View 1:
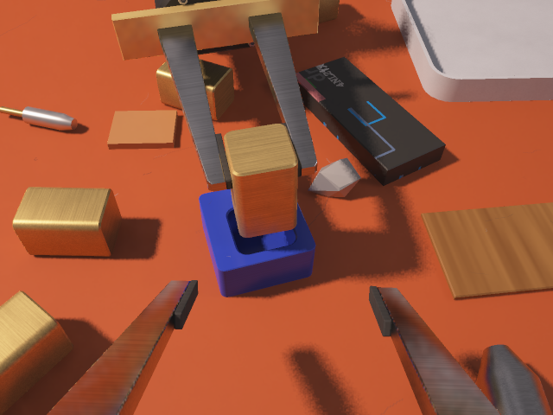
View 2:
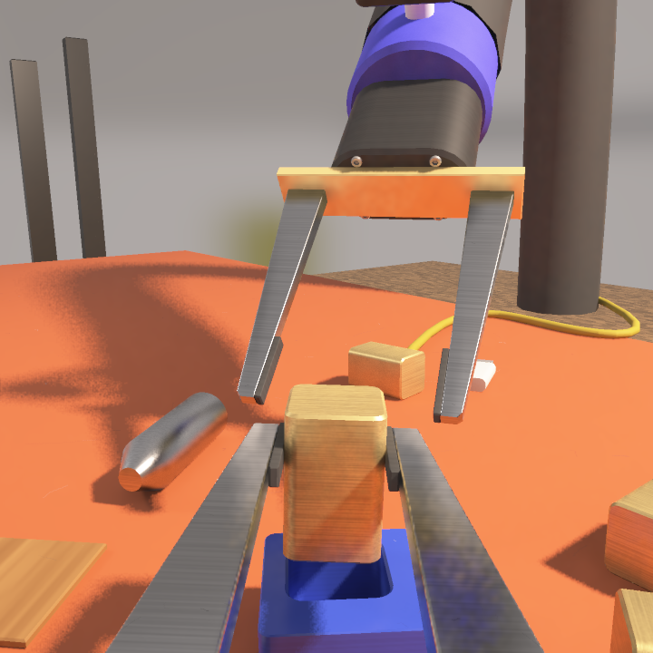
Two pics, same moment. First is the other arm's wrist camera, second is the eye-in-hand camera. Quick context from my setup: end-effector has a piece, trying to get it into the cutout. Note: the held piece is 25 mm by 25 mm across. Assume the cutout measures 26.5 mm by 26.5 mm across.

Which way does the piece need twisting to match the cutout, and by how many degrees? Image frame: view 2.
Counterclockwise, 4.3°
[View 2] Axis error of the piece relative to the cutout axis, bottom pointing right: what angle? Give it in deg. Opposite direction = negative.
-2.2
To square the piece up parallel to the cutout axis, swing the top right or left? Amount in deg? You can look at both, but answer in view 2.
left, 2.2 degrees
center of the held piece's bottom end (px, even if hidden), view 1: (263, 212)
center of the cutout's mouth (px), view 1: (261, 225)
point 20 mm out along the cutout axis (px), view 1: (260, 196)
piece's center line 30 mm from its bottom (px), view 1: (261, 164)
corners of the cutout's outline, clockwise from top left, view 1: (225, 210), (280, 198), (298, 241), (239, 255)
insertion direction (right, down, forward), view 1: [-0.02, 0.65, 0.76]
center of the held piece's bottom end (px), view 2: (332, 537)
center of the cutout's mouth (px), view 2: (337, 567)
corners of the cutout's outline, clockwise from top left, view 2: (288, 542), (379, 539), (392, 595), (287, 599)
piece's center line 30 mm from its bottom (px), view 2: (335, 432)
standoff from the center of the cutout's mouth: 9 mm
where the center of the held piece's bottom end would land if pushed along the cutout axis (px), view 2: (332, 567)
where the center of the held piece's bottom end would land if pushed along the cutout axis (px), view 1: (263, 225)
